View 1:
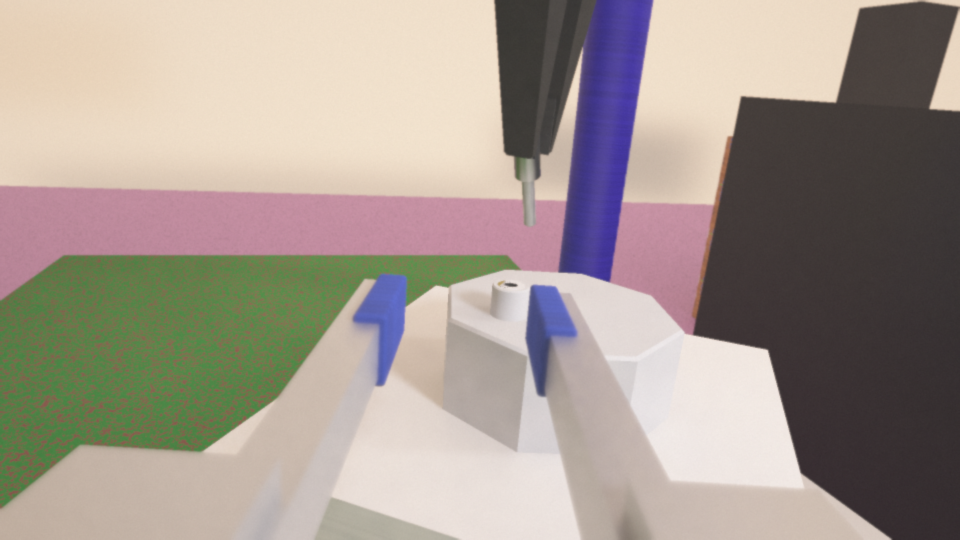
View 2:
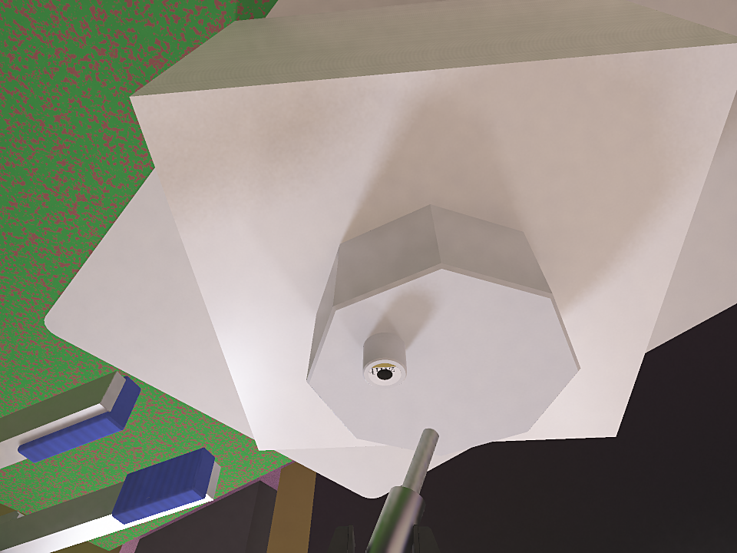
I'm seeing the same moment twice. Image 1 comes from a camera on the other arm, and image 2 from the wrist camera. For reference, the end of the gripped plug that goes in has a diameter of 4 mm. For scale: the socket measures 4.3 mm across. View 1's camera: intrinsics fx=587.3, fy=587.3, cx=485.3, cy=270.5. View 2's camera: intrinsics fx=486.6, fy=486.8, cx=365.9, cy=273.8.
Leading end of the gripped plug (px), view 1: (529,224)
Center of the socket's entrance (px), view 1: (511,285)
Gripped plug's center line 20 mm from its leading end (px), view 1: (527,169)
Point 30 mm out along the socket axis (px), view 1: (520,192)
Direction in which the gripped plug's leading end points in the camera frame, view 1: [0.08, 0.79, 0.61]
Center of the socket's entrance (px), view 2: (384,374)
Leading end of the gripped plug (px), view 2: (431,432)
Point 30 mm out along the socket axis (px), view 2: (386,477)
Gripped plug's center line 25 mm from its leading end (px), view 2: (396,529)
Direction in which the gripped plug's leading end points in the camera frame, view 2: [0.39, -0.54, 0.75]
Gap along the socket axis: 18 mm
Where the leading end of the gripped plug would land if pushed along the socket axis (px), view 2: (425,375)
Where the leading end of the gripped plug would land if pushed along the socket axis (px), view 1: (524,276)
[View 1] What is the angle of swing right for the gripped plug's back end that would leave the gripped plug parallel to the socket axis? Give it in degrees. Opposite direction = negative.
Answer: 7
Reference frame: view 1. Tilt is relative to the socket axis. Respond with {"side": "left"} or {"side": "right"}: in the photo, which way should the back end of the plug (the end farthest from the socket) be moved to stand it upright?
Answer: {"side": "right"}
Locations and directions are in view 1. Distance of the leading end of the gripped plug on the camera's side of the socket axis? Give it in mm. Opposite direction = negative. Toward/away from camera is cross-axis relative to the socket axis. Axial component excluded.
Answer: -10
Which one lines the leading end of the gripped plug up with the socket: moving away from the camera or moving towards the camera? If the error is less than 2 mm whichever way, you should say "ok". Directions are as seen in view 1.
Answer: Towards
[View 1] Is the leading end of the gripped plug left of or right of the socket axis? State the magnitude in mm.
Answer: Right, 4 mm
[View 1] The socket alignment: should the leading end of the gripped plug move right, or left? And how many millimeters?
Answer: Left, 4 mm
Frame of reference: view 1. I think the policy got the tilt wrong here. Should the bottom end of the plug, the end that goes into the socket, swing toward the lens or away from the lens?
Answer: toward
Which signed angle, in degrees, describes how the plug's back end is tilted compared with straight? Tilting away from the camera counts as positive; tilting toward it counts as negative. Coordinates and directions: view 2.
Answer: -2°
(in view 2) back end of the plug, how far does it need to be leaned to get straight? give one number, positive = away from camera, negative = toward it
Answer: +2°
